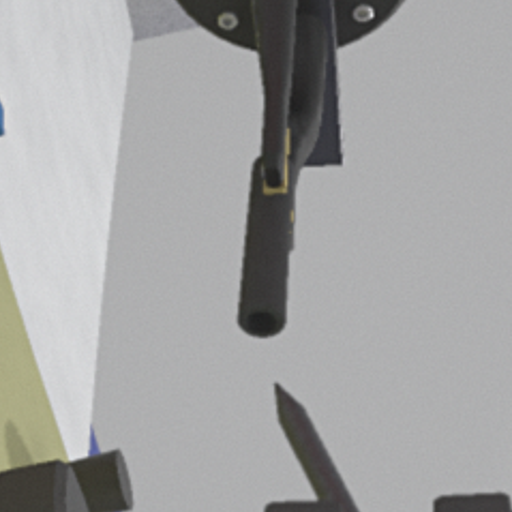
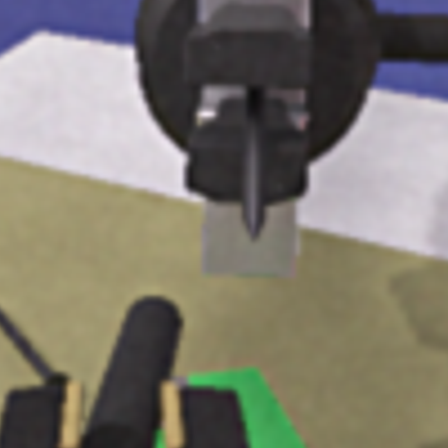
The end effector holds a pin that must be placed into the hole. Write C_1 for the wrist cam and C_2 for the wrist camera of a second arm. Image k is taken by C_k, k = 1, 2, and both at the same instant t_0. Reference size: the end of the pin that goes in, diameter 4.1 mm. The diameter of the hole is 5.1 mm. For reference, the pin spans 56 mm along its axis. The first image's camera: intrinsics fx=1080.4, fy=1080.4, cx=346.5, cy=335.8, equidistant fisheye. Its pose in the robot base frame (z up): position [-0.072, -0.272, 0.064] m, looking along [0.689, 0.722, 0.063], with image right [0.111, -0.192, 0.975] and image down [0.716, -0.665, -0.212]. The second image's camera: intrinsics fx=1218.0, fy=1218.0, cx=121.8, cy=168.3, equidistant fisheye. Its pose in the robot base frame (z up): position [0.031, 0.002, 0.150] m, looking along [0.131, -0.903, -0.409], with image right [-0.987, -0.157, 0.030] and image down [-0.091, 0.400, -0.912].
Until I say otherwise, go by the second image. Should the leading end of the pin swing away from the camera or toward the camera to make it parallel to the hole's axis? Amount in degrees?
toward, 22°
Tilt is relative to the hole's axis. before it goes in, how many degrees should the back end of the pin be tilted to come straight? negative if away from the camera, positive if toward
-22°
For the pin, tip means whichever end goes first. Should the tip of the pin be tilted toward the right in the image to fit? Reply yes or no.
no
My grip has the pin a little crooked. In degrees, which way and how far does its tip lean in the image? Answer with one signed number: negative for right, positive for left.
-5°
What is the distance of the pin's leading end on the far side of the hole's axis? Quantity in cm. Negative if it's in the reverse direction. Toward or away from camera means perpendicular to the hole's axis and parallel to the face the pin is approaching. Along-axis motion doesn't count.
-0.66
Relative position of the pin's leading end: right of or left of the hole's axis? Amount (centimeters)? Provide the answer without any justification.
right, 1.23 cm
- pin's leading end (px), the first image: [275, 383]
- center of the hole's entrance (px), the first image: [261, 322]
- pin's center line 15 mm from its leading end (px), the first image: [316, 463]
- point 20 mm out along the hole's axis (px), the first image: [255, 415]
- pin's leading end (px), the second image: [254, 241]
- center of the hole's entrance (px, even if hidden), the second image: [154, 321]
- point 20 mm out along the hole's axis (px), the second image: [166, 277]
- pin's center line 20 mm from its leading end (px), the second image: [254, 166]
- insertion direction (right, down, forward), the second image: [-0.12, 0.22, -0.97]
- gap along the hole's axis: 2.56 cm
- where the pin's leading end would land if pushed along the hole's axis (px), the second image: [250, 293]
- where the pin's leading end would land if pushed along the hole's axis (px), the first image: [282, 260]
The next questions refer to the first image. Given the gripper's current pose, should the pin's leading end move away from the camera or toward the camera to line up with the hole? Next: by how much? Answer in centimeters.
away, 1.37 cm
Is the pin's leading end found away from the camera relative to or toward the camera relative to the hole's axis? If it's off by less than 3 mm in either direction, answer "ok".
toward
